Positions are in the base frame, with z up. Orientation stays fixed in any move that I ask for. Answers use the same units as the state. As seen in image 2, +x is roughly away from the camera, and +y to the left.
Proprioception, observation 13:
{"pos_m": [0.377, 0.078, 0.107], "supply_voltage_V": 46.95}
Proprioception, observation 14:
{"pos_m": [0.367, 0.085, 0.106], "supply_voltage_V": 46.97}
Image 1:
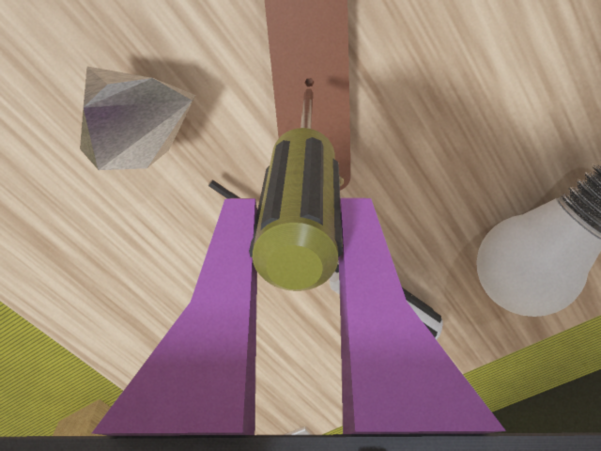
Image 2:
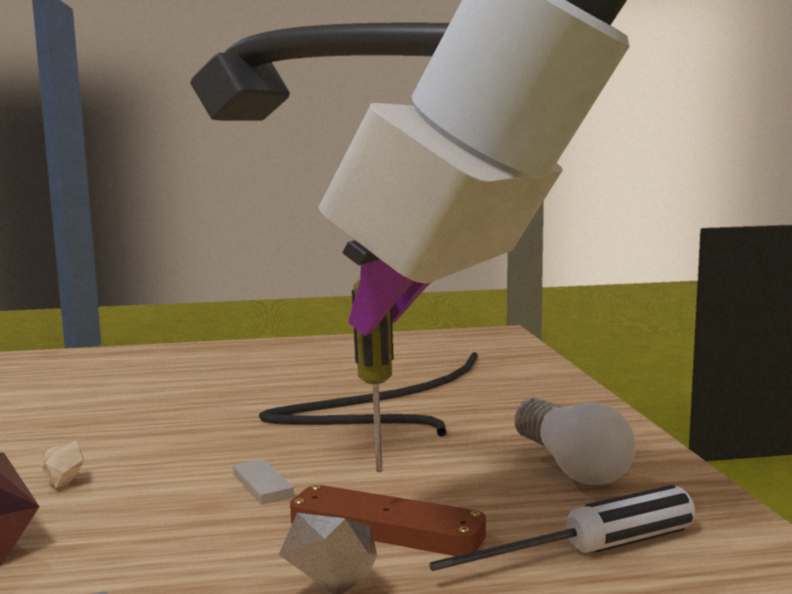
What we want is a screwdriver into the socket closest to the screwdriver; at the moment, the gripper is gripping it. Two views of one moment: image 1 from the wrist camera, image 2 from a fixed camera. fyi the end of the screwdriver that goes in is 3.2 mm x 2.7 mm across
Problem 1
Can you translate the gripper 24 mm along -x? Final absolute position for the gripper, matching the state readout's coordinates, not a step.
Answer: [0.343, 0.085, 0.106]

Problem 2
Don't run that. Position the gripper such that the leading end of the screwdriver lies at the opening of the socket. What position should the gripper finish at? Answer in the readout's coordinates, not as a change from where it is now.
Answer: [0.366, 0.082, 0.086]

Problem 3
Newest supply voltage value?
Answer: 46.97 V
